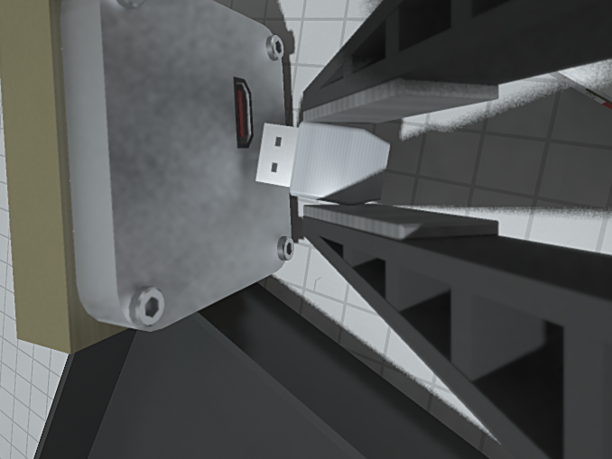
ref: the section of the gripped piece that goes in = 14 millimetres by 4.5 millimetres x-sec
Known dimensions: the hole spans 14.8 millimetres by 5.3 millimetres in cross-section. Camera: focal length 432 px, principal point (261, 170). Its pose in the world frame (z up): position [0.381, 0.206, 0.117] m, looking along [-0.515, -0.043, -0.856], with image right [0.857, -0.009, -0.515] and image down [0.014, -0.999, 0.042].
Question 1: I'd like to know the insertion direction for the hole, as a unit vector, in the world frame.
[-1.00, -0.05, 0.00]
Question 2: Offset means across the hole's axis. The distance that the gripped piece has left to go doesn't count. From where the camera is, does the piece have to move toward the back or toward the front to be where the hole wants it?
front
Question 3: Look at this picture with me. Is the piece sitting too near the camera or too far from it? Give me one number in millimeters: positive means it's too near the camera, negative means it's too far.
-1 mm
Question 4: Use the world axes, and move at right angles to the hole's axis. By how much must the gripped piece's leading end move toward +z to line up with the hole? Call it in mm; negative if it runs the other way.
2
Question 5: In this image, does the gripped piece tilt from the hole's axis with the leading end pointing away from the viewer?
No
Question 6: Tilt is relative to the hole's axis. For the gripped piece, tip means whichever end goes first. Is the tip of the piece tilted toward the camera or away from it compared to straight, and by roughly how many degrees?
Toward the camera, 14°
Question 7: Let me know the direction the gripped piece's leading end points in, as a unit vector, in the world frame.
[-0.96, 0.16, 0.25]
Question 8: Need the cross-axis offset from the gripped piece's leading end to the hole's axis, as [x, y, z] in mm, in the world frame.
[-0.5, 9.6, 2.0]
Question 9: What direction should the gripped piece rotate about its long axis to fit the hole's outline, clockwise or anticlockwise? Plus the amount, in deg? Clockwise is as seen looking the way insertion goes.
Anticlockwise, 2°
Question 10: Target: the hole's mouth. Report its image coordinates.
(243, 113)
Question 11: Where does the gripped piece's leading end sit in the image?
(261, 152)
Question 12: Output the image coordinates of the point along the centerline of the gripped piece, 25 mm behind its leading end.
(365, 168)
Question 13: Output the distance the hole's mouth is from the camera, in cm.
10.6 cm
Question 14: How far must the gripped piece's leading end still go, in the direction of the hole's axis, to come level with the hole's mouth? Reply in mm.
3 mm
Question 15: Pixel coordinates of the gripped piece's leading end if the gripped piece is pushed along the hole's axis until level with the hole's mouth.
(250, 153)
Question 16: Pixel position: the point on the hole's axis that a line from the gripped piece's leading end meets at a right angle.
(255, 112)
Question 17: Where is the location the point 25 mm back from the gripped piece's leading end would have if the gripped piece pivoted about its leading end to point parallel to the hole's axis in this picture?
(361, 145)
